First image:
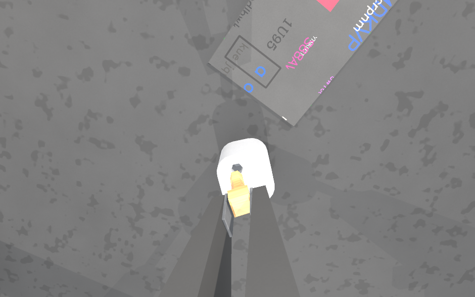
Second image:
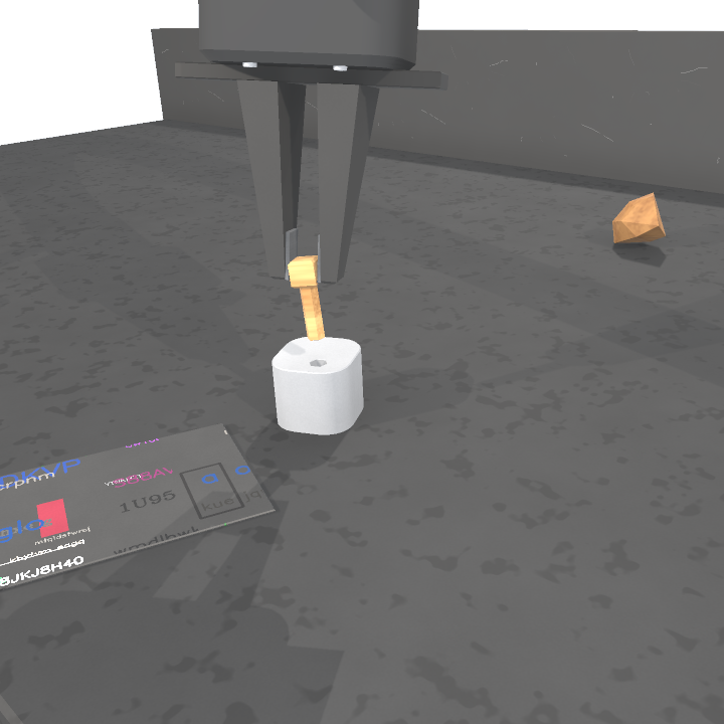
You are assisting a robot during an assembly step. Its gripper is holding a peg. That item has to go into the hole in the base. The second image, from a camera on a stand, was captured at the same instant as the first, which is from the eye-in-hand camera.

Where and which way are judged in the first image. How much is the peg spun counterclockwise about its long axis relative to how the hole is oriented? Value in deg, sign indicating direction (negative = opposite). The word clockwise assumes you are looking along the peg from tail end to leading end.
+4

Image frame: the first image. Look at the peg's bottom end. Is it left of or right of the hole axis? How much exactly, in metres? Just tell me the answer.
0.0004 m left

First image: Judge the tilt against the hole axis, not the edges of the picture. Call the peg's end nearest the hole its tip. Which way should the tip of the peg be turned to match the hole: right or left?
Right

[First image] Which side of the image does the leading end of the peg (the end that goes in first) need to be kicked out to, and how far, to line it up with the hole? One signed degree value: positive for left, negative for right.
-7°

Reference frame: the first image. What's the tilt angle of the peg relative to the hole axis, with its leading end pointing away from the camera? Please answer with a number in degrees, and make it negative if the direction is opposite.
-1

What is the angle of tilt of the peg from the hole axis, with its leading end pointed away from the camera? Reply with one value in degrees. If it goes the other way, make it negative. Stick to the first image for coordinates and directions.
-1
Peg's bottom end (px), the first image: [235, 175]
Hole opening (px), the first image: [237, 169]
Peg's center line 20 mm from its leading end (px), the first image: [239, 192]
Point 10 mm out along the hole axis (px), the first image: [236, 175]
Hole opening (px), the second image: [318, 362]
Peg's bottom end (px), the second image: [316, 338]
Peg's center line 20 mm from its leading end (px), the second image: [309, 292]
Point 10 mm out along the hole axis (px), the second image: [316, 341]
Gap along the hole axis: 0.0119 m
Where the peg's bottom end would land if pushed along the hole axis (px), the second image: [318, 363]
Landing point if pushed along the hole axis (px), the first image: [236, 168]
